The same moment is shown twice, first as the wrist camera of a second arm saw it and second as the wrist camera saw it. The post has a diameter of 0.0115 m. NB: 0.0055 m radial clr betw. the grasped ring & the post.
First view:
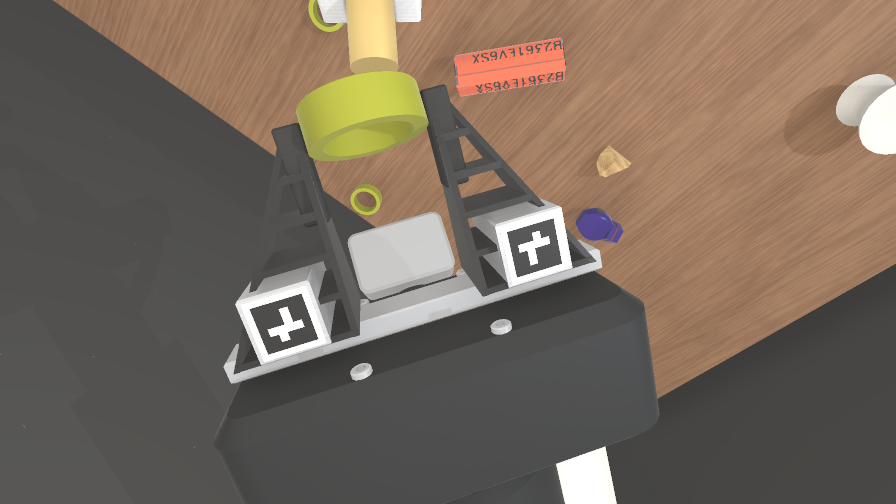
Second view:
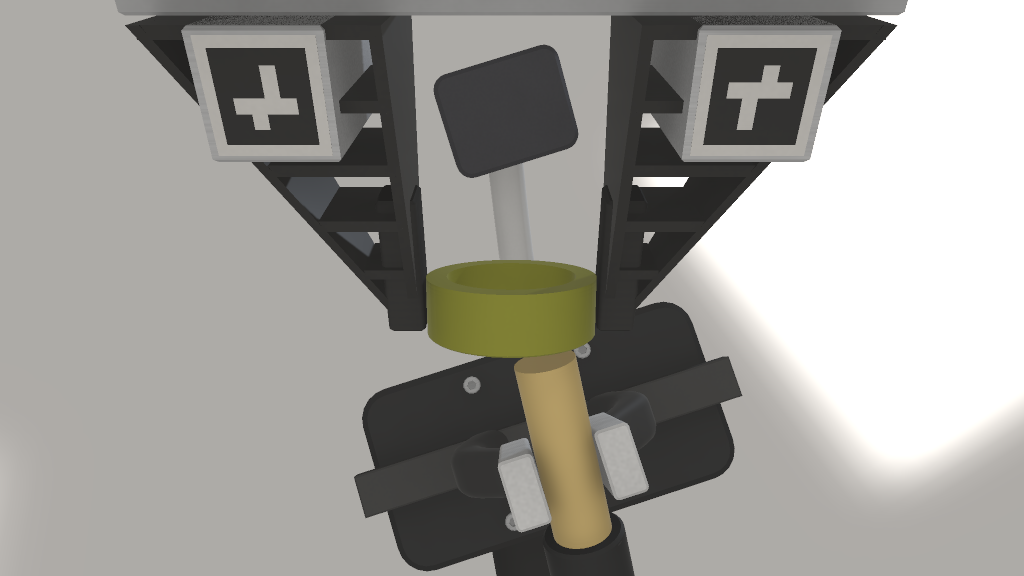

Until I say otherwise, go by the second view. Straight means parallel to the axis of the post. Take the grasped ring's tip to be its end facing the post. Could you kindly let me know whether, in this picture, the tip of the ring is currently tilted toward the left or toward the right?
The tip is tilted toward the left.

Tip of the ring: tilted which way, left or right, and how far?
13° to the left

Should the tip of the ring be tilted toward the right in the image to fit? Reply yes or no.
yes

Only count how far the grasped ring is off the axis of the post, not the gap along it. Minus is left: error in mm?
-5 mm

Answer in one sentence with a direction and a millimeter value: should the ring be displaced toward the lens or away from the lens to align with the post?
It should be displaced 1 mm away from the lens.

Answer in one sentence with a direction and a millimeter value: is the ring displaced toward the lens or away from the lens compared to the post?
It is displaced 1 mm toward the lens.
